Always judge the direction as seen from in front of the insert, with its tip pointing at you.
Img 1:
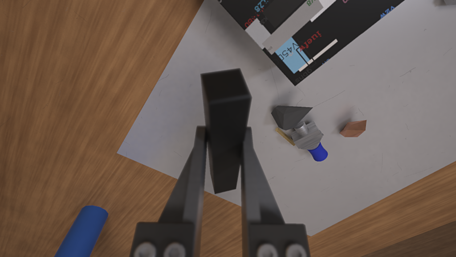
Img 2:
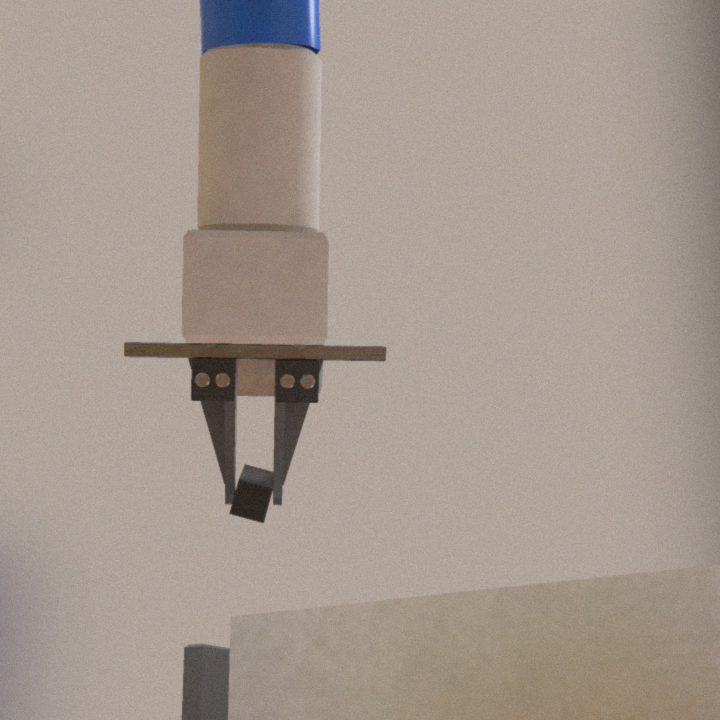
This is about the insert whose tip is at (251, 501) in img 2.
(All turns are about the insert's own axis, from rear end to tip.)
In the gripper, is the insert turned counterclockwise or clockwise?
clockwise
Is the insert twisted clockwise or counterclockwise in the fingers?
clockwise
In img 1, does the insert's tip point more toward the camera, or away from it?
away
